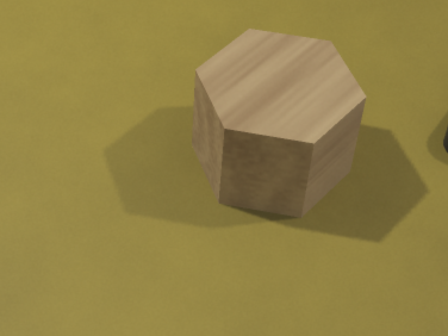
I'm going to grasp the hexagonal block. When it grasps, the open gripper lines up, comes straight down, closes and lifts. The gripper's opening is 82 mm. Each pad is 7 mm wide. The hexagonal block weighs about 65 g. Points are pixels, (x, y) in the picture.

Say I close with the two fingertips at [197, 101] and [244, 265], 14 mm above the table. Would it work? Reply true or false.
false
